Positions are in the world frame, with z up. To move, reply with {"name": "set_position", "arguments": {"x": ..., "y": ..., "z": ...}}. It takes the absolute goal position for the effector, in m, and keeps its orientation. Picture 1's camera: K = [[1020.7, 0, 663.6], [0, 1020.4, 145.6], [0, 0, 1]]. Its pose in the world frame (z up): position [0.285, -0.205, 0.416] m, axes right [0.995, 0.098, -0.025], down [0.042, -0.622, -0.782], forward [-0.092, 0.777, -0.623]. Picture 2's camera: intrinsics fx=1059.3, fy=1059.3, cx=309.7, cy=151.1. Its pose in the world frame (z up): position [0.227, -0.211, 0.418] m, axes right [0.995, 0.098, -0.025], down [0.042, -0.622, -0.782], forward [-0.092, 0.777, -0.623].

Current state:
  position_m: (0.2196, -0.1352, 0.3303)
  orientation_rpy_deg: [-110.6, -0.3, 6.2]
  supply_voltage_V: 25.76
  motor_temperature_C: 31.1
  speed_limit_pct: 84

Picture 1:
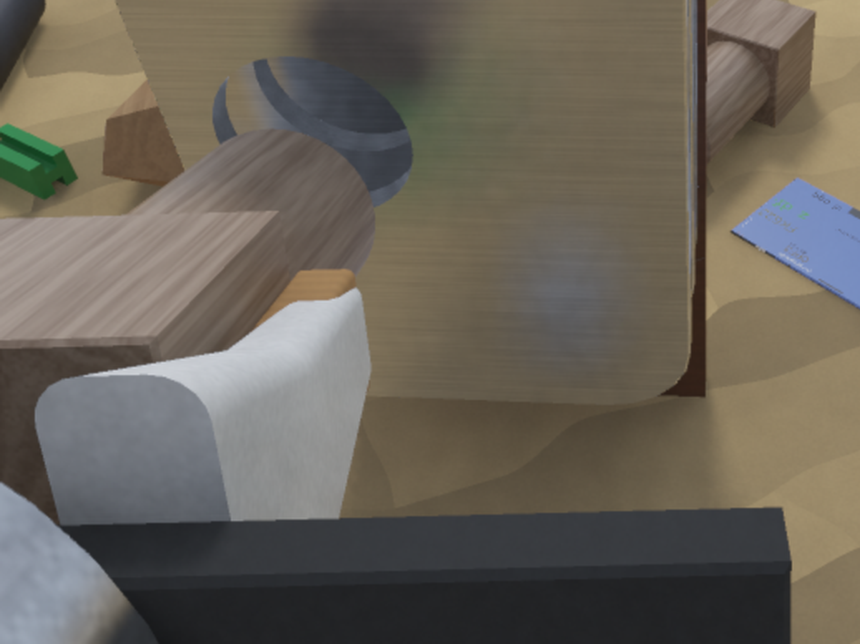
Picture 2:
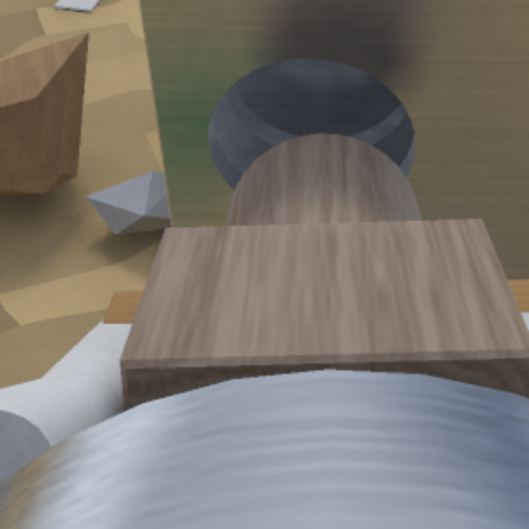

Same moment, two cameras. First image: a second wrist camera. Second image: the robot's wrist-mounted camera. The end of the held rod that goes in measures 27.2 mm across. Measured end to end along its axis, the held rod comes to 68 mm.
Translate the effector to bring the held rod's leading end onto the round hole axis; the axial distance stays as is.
{"name": "set_position", "arguments": {"x": 0.2166, "y": -0.1353, "z": 0.3287}}
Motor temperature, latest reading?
31.1 C
